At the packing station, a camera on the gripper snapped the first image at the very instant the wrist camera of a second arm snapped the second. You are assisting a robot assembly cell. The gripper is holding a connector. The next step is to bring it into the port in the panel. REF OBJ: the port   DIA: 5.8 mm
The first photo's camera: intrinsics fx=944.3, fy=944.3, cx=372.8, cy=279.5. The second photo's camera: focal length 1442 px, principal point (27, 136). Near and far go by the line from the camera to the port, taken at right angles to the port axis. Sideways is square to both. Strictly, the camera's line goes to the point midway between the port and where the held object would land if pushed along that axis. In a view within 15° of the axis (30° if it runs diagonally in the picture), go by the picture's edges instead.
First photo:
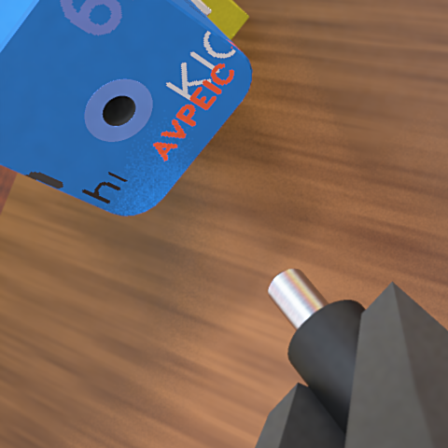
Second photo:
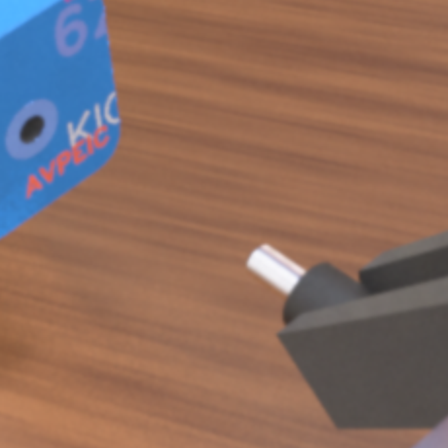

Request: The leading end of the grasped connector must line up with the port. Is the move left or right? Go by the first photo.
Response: left
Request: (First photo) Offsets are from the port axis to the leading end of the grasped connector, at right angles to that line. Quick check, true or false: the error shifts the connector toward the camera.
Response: True
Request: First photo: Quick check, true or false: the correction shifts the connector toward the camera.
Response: False
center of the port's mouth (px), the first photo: (119, 110)
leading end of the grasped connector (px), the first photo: (283, 281)
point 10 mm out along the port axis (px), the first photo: (145, 143)
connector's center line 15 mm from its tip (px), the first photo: (344, 356)
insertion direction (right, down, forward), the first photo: [-0.56, -0.62, 0.55]
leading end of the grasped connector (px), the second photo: (255, 257)
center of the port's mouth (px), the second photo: (31, 129)
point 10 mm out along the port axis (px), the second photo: (68, 155)
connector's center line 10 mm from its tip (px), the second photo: (303, 291)
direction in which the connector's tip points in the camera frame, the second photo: [-0.63, -0.46, 0.63]
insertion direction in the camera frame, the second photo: [-0.63, -0.46, 0.63]
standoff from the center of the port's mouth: 50.2 mm
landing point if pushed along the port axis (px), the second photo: (47, 112)
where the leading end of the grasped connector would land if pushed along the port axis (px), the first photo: (126, 89)
